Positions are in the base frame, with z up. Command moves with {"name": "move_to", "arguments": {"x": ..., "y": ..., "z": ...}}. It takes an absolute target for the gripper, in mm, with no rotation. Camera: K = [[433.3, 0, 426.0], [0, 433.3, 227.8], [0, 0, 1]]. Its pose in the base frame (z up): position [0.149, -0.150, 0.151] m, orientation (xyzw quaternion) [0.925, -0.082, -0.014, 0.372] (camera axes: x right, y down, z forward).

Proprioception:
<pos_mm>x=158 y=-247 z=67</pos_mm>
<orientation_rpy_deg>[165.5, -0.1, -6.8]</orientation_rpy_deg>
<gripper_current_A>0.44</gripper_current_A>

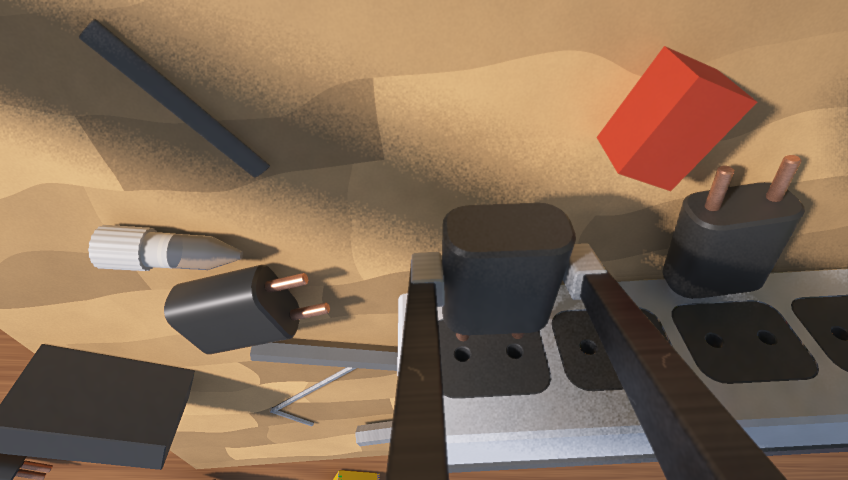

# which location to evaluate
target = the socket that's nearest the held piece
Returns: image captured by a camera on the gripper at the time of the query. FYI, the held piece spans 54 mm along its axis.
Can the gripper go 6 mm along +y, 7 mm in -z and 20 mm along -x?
{"name": "move_to", "arguments": {"x": 138, "y": -241, "z": 60}}

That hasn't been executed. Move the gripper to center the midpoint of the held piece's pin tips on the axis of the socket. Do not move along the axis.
{"name": "move_to", "arguments": {"x": 158, "y": -247, "z": 67}}
